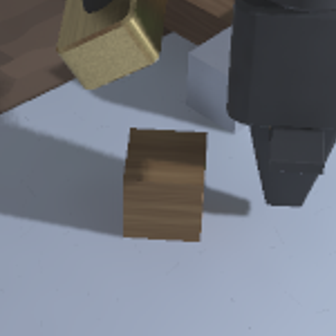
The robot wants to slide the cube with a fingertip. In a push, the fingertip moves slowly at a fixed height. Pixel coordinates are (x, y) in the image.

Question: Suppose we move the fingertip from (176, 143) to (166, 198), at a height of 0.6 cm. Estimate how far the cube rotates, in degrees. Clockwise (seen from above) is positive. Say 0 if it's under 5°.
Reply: 0
